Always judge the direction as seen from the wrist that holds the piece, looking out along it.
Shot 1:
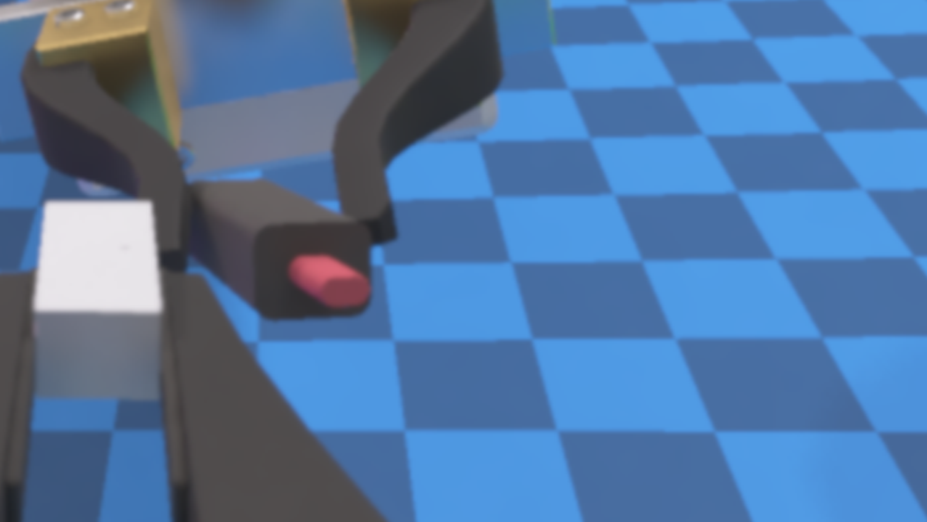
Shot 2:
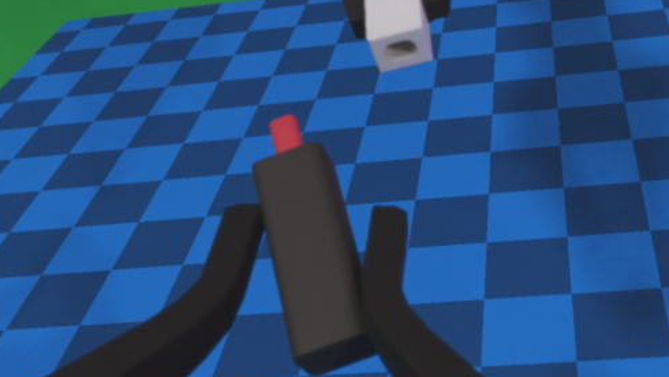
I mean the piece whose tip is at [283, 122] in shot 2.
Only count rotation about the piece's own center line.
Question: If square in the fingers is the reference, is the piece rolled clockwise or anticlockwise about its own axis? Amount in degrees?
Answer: Anticlockwise, 10°
